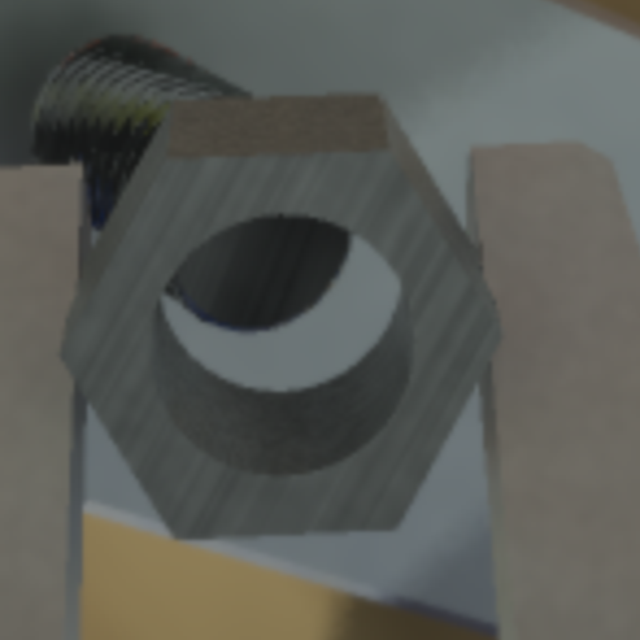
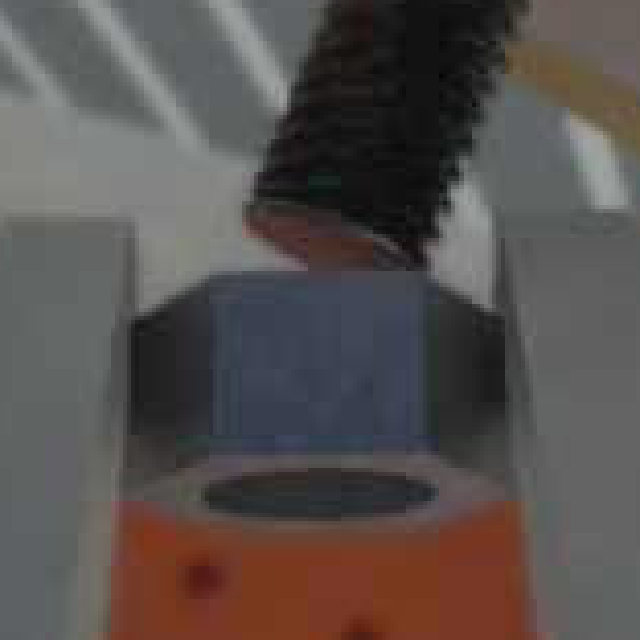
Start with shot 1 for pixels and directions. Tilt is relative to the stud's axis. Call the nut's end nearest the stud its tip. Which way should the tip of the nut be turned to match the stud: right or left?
Left

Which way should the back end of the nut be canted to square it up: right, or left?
It should be canted right.

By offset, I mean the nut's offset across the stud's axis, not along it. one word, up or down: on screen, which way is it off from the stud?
down

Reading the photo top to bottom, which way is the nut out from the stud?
Toward the bottom

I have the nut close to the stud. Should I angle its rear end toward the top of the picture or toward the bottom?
Top

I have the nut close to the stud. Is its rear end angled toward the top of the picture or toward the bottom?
Bottom

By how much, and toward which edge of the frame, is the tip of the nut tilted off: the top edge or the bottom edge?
3° toward the top edge
